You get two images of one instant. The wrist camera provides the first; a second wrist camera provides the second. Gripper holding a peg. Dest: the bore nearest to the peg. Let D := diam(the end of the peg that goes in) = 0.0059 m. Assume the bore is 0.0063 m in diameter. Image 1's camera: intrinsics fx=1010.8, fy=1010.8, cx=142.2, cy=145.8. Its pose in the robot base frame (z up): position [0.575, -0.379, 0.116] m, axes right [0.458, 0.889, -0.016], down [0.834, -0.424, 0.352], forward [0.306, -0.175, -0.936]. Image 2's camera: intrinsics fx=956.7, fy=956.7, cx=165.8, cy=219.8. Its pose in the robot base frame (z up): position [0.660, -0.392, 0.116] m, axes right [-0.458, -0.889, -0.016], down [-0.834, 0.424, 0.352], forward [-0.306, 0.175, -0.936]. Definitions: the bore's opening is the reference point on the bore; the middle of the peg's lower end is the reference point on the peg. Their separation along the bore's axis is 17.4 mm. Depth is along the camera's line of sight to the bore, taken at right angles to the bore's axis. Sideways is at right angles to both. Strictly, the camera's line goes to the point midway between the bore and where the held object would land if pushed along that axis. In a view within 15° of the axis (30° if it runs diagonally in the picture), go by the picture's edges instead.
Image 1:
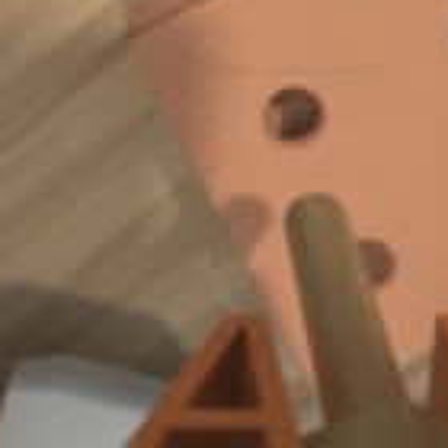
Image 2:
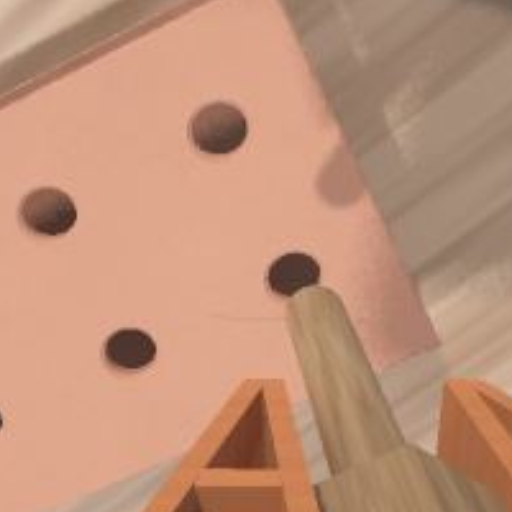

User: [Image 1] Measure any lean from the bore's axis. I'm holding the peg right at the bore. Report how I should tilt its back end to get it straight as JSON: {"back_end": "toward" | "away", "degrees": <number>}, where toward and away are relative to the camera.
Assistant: {"back_end": "toward", "degrees": 2}
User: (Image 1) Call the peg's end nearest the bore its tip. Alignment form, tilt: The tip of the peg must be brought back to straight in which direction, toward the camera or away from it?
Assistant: The tip must be brought back 2° away from the camera.
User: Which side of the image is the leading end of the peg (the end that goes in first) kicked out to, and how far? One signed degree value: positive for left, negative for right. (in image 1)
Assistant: -2°
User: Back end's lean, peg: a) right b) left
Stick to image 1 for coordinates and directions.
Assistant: b
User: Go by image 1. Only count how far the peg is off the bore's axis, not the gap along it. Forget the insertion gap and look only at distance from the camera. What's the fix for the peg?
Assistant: Move it toward the camera.
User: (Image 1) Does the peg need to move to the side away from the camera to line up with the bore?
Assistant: No
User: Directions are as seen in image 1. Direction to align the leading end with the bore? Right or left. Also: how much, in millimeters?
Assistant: 1.3 mm right
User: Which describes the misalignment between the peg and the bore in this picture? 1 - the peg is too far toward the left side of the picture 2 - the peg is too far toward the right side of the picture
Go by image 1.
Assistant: 1
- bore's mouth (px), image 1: (292, 117)
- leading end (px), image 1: (315, 221)
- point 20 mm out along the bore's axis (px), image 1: (320, 190)
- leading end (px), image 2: (314, 313)
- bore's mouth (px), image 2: (295, 279)
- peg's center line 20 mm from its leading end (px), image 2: (352, 415)
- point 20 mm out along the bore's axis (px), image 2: (318, 363)
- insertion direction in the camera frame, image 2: [0.02, -0.35, 0.94]
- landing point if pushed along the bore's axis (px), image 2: (295, 246)
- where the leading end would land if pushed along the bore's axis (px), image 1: (292, 153)
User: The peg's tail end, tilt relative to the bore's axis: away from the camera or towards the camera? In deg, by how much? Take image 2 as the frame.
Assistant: 2 deg towards
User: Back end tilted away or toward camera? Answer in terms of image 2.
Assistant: toward
